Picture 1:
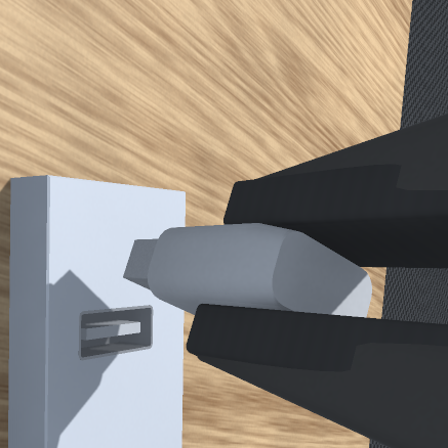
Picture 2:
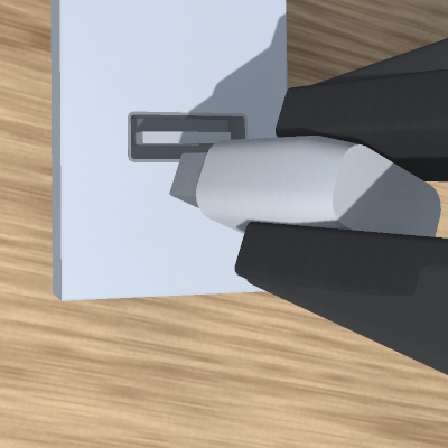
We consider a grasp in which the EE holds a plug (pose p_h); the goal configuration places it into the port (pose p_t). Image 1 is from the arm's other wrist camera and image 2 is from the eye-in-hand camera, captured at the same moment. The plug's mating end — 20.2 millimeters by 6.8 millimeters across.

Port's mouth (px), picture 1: [118, 331]
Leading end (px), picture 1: [172, 279]
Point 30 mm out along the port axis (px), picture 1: [268, 348]
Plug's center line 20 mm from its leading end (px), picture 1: [258, 283]
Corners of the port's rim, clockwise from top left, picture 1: [81, 314], [151, 307], [150, 345], [80, 357]
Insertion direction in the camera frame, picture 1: [-0.75, -0.02, 0.66]
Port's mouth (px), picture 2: [188, 137]
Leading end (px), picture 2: [222, 196]
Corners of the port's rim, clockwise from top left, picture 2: [130, 114], [244, 116], [245, 159], [130, 159]
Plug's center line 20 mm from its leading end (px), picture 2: [317, 201]
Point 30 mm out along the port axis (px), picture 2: [264, 124]
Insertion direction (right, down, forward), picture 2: [-0.25, 0.01, 0.97]
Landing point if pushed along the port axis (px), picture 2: [195, 195]
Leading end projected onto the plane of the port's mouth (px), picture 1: [115, 276]

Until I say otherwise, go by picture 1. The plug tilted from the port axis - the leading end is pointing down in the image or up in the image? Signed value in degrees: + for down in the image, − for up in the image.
-0.7

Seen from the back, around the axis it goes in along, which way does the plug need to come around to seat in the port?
Counterclockwise

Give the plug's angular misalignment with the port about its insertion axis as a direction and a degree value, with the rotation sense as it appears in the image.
clockwise 21.4 deg

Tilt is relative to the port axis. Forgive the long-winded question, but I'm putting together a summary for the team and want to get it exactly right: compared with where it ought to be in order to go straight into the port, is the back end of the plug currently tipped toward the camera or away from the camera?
Toward

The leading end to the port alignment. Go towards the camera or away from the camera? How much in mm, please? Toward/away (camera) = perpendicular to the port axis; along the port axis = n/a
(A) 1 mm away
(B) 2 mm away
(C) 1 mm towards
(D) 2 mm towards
B

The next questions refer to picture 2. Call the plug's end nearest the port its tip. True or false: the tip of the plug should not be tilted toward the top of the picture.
True

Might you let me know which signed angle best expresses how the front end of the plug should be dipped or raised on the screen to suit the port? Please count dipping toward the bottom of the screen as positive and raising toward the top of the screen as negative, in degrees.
+2.0°
